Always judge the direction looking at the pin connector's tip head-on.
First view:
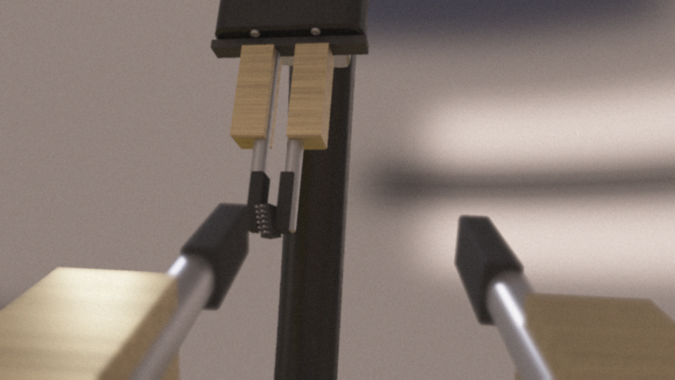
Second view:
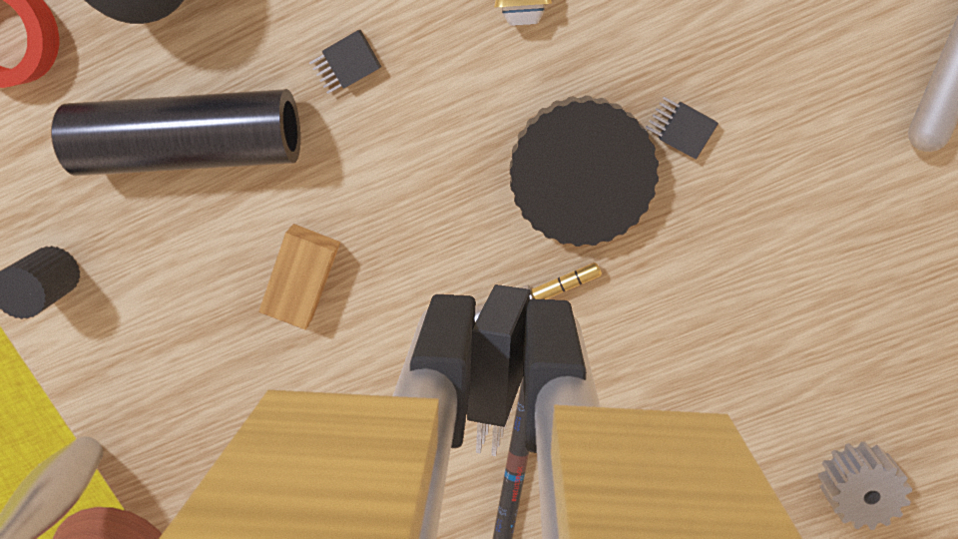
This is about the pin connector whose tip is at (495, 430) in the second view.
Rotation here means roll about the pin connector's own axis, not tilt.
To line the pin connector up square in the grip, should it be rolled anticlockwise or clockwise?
Clockwise
